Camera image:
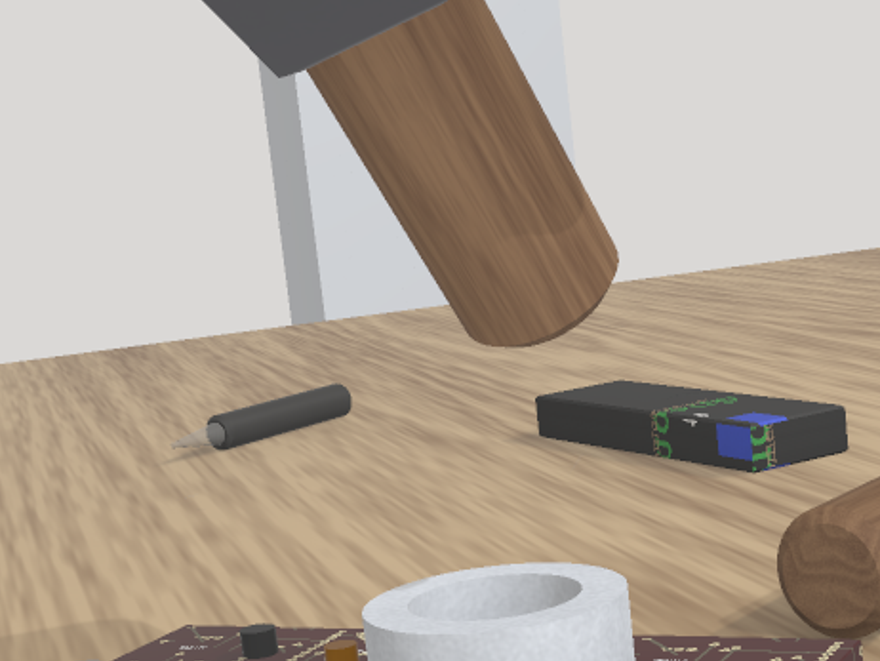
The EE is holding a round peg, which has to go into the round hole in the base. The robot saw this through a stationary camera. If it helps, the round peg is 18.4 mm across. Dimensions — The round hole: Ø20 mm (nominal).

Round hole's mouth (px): [494, 596]
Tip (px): [548, 301]
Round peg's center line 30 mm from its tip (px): [418, 74]
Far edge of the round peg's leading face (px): [532, 271]
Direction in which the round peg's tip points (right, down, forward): [0.41, 0.70, 0.58]
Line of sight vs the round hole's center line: 75.9°
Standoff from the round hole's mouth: 33.2 mm
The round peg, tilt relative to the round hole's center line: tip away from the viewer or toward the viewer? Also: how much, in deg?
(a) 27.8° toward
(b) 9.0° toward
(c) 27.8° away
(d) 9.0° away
c
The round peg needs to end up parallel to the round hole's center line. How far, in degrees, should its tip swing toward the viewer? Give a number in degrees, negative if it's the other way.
27.8
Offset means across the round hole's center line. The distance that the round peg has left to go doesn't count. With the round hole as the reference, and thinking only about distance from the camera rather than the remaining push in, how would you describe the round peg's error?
Closer to the camera than the target
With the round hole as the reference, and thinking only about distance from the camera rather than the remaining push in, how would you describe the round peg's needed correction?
Further from the camera
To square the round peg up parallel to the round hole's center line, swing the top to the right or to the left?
Right
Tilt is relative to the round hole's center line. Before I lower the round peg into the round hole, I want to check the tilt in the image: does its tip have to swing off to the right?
No
